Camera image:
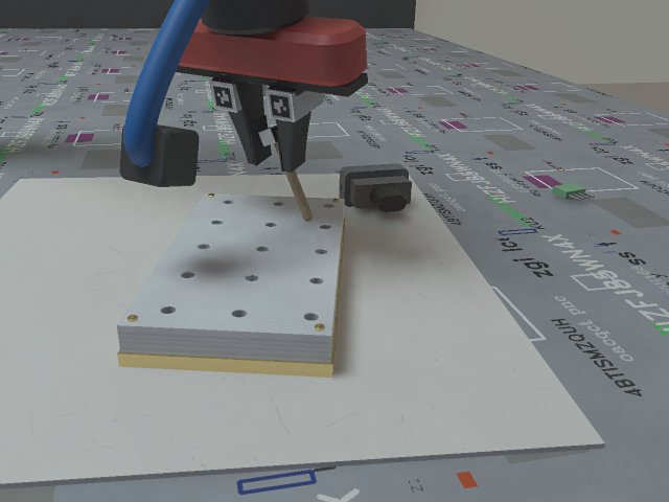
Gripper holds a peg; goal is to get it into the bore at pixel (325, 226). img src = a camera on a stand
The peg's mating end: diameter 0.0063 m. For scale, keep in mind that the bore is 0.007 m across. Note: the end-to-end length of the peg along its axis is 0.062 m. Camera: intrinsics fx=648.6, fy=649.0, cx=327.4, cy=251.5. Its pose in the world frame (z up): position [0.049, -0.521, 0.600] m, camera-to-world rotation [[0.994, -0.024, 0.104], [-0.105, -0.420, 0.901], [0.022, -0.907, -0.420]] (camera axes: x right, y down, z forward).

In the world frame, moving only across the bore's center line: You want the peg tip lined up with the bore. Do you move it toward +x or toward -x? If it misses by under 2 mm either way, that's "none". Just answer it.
+x
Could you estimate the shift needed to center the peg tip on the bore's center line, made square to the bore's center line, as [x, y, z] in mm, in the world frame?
[9.0, -8.4, 0.0]
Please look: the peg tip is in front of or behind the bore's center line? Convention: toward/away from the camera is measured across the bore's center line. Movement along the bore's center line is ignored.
behind
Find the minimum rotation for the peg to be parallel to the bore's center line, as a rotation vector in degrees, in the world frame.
[14, 21, 0]
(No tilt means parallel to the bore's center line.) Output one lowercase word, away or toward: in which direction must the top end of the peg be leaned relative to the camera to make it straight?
toward
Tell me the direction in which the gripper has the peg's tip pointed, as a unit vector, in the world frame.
[0.35, -0.23, -0.91]
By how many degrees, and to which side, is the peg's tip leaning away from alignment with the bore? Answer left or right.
22 degrees, right
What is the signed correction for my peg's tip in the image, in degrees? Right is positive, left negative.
-22°
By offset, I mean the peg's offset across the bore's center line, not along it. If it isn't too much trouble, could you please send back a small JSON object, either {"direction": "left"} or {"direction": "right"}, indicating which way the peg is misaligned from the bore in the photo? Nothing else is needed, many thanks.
{"direction": "left"}
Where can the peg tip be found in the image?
[309, 221]
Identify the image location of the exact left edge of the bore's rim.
[319, 226]
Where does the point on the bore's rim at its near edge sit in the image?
[325, 228]
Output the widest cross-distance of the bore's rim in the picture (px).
11 px
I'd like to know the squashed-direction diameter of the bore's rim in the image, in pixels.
4 px
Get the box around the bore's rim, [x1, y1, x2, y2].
[319, 224, 330, 228]
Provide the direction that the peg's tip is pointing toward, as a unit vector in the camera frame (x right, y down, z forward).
[0.36, 0.91, 0.21]
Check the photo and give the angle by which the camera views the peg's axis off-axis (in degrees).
81°
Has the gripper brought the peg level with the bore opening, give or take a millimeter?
yes
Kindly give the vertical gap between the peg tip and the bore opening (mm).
0 mm
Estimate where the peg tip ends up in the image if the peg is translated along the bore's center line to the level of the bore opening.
[309, 221]
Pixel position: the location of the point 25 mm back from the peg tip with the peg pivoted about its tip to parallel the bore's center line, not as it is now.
[310, 182]
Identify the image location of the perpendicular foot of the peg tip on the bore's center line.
[325, 225]
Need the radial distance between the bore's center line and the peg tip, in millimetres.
12 mm
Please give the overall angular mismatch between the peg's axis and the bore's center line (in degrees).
25°
